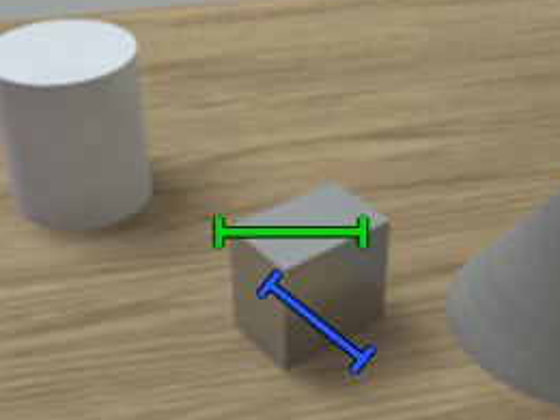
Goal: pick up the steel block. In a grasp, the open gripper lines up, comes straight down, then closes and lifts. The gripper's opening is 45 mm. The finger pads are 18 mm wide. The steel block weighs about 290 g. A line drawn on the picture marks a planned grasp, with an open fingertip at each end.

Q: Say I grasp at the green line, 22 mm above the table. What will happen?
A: A finger hits the steel block on the way in.
